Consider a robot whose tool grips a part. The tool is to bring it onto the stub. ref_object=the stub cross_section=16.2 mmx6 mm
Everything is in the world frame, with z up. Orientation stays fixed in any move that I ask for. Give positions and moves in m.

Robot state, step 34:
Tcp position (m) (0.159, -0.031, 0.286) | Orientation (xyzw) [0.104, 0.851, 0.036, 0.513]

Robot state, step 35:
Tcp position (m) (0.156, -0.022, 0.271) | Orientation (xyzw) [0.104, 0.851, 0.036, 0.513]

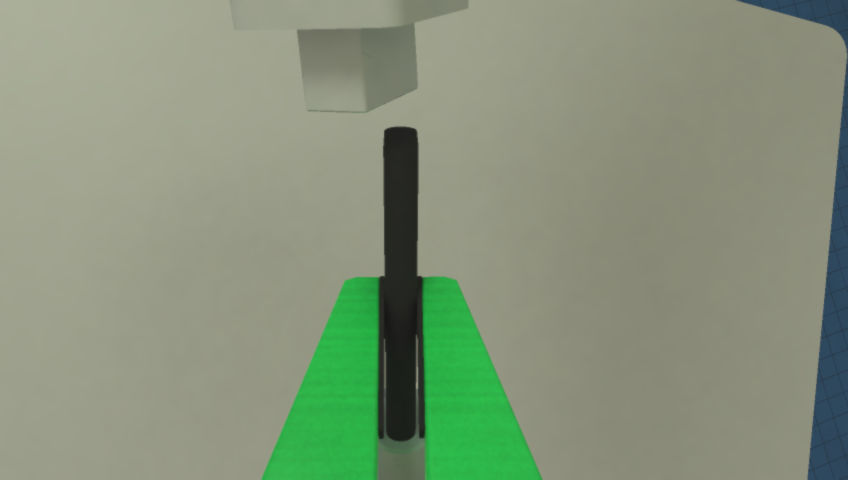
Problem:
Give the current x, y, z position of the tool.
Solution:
(0.156, -0.022, 0.271)
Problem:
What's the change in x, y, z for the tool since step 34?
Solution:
(-0.003, 0.009, -0.015)
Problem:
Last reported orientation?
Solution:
[0.104, 0.851, 0.036, 0.513]
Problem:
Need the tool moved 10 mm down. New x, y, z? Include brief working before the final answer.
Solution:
Now at (0.156, -0.022, 0.271)
Move by (0.000, 0.000, -0.010)
x: 0.156 + 0.000 = 0.156
y: -0.022 + 0.000 = -0.022
z: 0.271 - 0.010 = 0.261
Final answer: (0.156, -0.022, 0.261)
